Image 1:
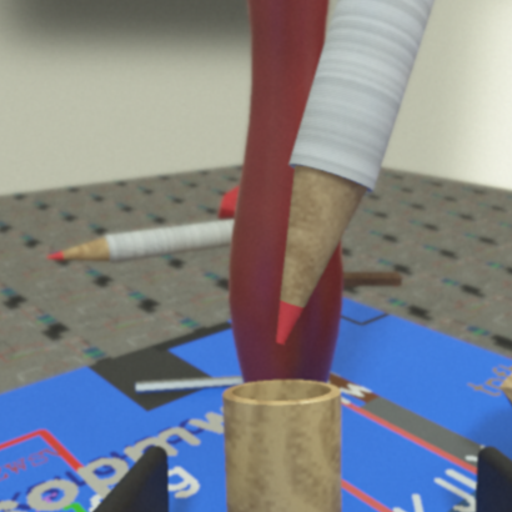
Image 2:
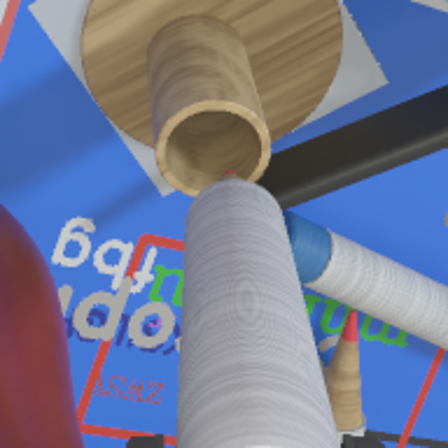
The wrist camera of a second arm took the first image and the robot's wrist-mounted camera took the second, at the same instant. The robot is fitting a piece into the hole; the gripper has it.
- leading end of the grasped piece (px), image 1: (280, 342)
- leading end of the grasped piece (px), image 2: (229, 174)
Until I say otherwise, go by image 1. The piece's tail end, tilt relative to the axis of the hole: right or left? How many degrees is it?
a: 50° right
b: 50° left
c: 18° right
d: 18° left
c
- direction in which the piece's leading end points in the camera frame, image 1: [-0.30, 0.94, 0.19]
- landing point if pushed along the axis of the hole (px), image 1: (281, 392)
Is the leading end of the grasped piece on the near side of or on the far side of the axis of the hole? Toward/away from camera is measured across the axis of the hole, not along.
near side
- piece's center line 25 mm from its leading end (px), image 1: (314, 232)
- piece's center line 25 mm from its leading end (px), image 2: (232, 208)
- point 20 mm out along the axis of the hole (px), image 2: (222, 201)
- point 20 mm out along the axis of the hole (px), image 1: (280, 302)
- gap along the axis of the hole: 11.2 mm
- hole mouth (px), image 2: (213, 151)
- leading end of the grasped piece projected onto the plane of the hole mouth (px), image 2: (223, 147)
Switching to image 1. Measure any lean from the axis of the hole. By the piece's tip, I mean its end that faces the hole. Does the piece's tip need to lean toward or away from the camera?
It needs to lean toward the camera.
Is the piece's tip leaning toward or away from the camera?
It's leaning away from the camera.
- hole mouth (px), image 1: (281, 390)
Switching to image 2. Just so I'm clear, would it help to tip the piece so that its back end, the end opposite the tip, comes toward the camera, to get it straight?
No
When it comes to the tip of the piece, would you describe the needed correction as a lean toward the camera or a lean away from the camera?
Toward
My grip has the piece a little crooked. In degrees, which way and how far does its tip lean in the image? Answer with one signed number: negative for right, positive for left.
-2°
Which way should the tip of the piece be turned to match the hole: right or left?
Left
